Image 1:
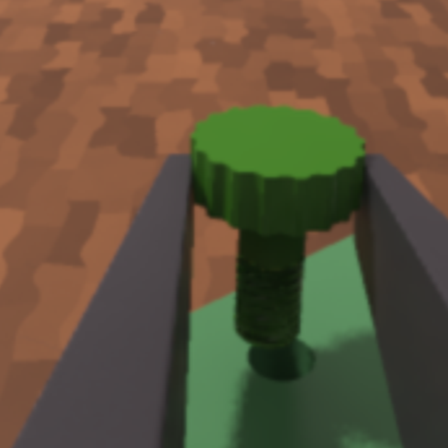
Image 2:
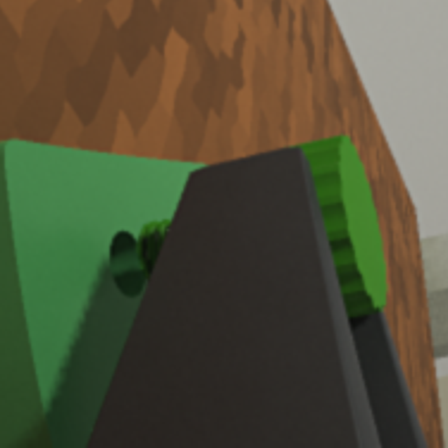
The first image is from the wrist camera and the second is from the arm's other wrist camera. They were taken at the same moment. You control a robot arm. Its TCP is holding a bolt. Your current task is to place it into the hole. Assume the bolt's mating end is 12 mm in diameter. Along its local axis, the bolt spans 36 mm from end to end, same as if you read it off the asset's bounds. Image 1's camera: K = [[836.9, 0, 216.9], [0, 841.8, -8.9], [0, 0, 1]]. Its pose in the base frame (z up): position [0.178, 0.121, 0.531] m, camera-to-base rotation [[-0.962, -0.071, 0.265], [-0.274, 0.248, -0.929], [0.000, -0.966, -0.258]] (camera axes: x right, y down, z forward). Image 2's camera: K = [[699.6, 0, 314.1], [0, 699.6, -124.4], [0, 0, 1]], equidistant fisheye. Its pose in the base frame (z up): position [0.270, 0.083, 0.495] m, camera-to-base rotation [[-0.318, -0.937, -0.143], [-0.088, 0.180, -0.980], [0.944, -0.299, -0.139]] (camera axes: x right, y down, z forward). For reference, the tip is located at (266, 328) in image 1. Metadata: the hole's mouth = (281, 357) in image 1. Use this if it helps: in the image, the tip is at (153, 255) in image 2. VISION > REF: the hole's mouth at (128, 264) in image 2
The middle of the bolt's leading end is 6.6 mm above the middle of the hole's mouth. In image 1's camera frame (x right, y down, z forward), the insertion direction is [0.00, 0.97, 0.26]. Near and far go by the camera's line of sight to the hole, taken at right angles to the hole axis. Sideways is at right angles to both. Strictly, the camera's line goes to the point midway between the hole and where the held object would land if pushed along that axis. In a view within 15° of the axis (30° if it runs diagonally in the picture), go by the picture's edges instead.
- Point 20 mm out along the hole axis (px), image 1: (283, 257)
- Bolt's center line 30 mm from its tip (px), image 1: (275, 170)
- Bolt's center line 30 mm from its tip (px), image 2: (328, 229)
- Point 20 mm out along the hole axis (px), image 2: (233, 250)
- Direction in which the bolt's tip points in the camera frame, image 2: [-0.96, 0.27, 0.11]
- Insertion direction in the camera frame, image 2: [-0.94, 0.30, 0.14]
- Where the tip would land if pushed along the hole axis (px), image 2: (119, 259)
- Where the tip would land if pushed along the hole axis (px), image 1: (266, 360)
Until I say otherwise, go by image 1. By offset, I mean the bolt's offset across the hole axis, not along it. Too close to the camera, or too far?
Too close.
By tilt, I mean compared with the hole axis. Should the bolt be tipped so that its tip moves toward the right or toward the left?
Its tip should move toward the right.
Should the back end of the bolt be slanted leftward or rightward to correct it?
It should be slanted leftward.
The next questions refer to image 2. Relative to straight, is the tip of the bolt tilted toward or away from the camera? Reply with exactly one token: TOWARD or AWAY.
TOWARD
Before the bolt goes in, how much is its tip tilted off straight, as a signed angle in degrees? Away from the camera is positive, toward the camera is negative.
-2.1°
